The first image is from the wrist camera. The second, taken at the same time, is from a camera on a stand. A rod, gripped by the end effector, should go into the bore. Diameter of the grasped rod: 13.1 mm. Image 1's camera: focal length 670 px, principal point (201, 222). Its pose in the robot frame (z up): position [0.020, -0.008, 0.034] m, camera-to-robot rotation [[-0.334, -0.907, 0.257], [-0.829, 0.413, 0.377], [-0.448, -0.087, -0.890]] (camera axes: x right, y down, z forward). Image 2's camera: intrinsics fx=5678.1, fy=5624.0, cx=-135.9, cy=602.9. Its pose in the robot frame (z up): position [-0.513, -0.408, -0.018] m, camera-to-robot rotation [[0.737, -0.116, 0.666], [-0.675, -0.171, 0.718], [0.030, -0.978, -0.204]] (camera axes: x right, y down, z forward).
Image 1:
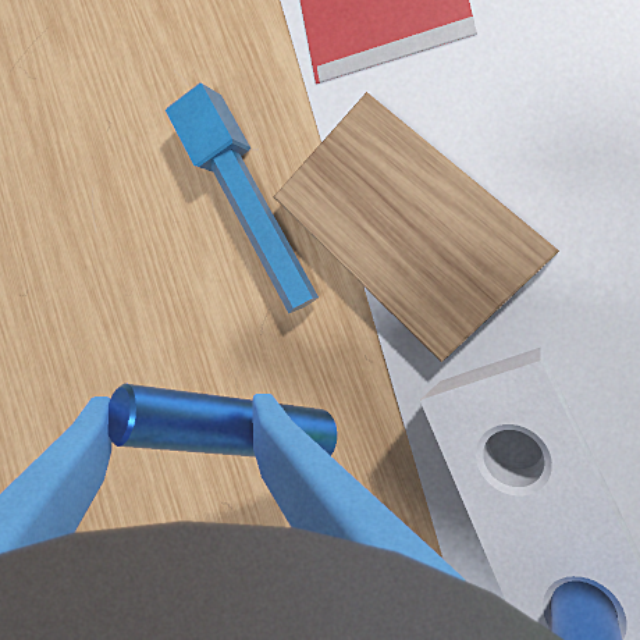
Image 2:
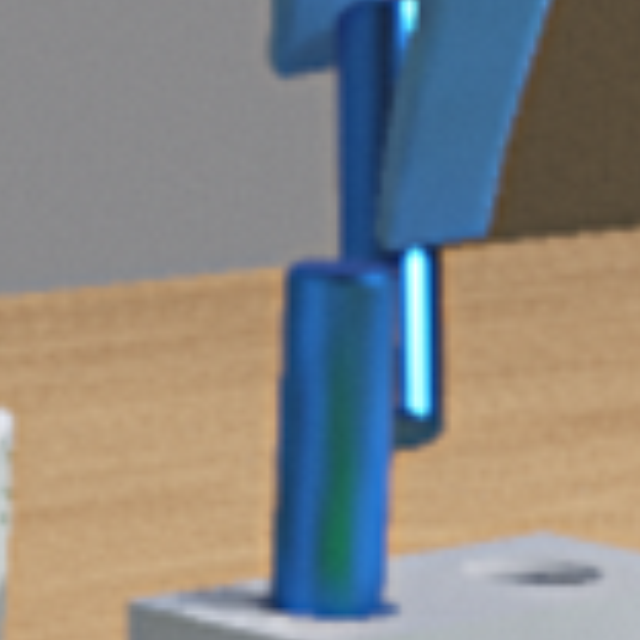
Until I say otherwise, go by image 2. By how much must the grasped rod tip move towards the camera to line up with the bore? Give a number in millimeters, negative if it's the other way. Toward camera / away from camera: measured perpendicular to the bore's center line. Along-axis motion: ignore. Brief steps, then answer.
Image 2: tip at (393, 435), bore at (532, 571)
Image 1: tip at (321, 435), bore at (513, 459)
Let g be the gap along the axis, d the offset away from image 2's camera, and s the offset to the right in image 2
s ≈ -17.4 mm
In image 2 it looks 16.0 mm out along the axis: 0.98 g + 0.19 d = 16.0
In image 1 it looks -44.3 mm across the axis (right is positive): -0.96 d + 0.29 s = -44.3
Solving: g = 8.4 mm, d = 40.9 mm
So: 40.9

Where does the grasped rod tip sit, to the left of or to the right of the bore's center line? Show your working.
Tip at (393, 435), bore at (532, 571)
Gap along the axis ≈ 8.3 mm
Pushed straight in, it lands at (390, 500)
Its miss has a component of 146.0 px to the left
Scale that way ≈ 8.37 px/mm
Offset = 146.0 / 8.37 = 17.4 mm
So: Left

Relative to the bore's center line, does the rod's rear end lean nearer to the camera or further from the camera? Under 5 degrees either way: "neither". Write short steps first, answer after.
If it were straight, the rod would be seen about 80° from end-on
It's seen about 113° from end-on
Its rear end leans 113 - 80 = 33° further from the camera, so its tip points nearer to the camera
So: Further
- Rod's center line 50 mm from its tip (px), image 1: (152, 417)
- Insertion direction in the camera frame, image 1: [0.45, 0.09, 0.89]
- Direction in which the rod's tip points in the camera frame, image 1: [0.84, 0.24, 0.50]
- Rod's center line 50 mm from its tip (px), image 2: (387, 75)
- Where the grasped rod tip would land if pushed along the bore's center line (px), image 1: (330, 429)

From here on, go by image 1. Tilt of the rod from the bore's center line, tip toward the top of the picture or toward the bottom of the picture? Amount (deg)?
Down, 11 degrees

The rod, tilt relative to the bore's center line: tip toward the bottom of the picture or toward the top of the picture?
Down
